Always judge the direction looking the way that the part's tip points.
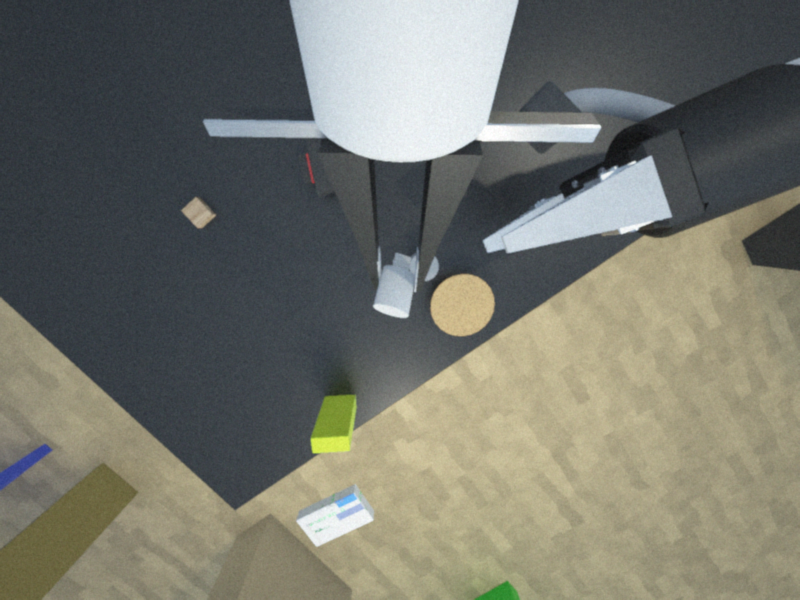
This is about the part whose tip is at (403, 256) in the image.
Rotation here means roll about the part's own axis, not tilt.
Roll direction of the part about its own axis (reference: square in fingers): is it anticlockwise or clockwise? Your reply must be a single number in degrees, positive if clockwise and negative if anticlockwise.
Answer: 16
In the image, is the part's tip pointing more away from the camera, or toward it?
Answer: Away
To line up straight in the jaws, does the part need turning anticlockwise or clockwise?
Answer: Anticlockwise
